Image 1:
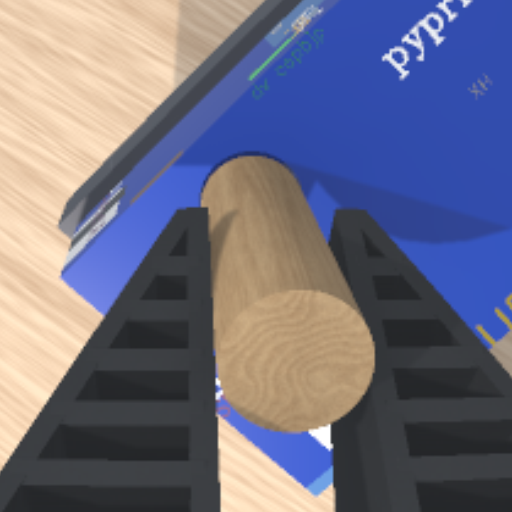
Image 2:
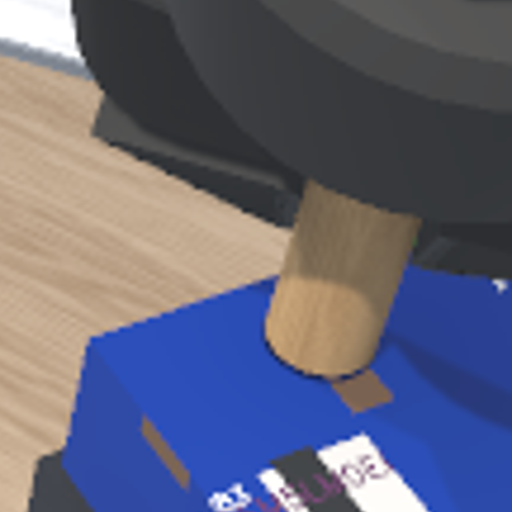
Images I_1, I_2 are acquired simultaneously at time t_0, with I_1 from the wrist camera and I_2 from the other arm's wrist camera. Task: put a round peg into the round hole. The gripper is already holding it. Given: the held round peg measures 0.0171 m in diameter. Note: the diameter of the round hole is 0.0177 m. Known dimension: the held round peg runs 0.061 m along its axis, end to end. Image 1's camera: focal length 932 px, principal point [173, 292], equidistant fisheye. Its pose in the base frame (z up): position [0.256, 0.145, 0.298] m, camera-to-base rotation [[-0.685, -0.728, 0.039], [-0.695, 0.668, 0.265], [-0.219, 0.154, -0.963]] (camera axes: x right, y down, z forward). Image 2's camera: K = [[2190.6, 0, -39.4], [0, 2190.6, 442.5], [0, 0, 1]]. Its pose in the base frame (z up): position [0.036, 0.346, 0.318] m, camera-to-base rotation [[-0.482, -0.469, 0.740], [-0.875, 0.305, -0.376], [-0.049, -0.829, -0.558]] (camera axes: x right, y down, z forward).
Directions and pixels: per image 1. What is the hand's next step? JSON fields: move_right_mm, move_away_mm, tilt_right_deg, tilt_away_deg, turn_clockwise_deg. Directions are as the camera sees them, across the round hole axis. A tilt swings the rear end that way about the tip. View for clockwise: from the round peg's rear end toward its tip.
{"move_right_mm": 0.1, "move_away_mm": -0.2, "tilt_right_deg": 0, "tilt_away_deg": 0, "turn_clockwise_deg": 0}
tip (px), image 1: [251, 204]
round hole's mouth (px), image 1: [251, 201]
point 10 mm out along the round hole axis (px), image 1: [256, 218]
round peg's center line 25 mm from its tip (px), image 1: [265, 253]
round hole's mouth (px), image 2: [319, 338]
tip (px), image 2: [320, 334]
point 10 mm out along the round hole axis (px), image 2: [334, 293]
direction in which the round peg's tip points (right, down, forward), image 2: [-0.10, 0.65, 0.76]
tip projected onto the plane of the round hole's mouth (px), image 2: [318, 339]
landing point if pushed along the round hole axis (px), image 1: [251, 202]
